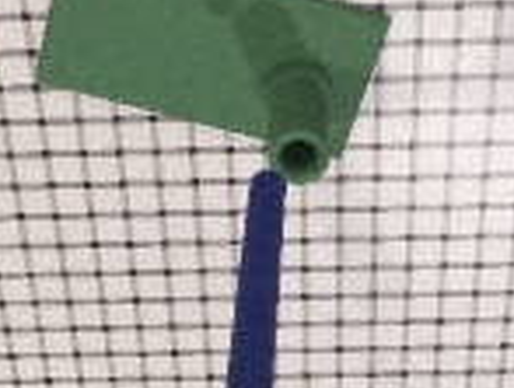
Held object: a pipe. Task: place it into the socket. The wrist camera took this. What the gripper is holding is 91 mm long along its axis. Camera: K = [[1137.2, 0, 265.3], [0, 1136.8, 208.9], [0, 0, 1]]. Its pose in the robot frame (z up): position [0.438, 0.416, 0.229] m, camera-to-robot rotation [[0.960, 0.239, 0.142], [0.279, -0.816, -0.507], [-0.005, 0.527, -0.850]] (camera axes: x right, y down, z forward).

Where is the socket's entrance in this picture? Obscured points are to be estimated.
[299, 158]
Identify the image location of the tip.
[268, 185]
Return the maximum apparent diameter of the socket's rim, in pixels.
37 px
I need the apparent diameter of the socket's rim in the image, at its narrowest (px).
32 px
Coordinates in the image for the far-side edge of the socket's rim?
[299, 174]
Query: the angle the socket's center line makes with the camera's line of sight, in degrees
29.2°
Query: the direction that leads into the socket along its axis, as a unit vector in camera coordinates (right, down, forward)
[0.01, -0.53, 0.85]
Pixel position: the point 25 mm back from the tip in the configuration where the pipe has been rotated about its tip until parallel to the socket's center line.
[267, 259]
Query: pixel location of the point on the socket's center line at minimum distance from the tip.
[300, 185]
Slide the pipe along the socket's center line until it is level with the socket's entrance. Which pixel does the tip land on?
[268, 157]
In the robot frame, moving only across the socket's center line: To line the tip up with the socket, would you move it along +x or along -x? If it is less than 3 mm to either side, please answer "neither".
+x
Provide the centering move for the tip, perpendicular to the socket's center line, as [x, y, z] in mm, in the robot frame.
[5.9, 1.6, 0.0]
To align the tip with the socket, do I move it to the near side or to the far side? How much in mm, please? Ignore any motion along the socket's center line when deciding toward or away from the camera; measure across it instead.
far side, 0.3 mm
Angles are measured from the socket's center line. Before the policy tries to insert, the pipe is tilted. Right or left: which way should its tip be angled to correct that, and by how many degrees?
Left, 2.4 degrees
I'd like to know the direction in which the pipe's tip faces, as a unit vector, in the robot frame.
[0.04, 0.00, -1.00]
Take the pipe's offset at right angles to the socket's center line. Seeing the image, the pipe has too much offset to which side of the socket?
The left
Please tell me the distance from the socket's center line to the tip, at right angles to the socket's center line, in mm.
6.1 mm
